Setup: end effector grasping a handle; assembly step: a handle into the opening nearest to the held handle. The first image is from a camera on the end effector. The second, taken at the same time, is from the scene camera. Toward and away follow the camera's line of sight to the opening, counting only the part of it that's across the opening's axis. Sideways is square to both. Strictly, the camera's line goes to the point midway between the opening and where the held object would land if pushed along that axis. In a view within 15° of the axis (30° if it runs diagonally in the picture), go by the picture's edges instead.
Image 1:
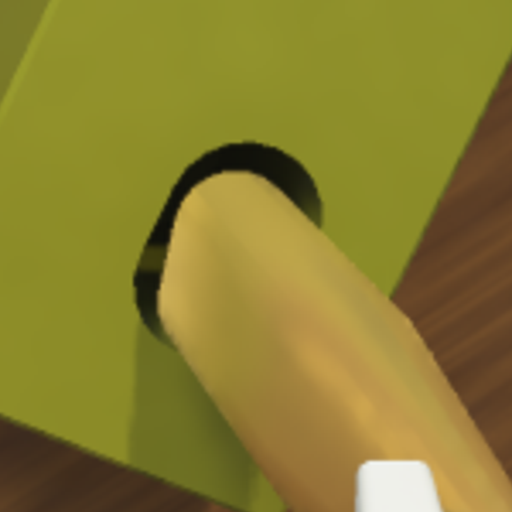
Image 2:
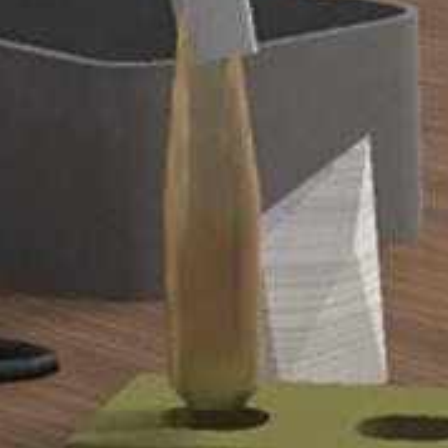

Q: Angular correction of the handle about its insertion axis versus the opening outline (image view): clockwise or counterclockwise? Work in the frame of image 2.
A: clockwise
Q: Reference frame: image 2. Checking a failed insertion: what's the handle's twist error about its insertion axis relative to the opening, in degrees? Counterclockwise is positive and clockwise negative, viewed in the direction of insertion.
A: 13.2°
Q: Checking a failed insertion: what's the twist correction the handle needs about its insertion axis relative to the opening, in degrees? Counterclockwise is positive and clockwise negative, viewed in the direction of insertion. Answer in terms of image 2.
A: -13.2°
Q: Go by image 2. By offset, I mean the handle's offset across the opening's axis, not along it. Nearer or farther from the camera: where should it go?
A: nearer
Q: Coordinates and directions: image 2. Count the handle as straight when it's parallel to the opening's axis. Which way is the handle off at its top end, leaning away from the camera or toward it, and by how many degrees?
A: Toward the camera, 3.6°
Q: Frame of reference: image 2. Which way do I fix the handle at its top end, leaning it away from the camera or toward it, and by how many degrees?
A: Away from the camera, 3.6°
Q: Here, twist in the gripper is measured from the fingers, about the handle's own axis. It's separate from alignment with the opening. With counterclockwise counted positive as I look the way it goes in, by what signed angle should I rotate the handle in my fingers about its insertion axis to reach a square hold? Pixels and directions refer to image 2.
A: 11.2°
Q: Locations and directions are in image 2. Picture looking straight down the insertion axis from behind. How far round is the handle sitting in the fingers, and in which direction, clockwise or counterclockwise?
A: 11.2° clockwise
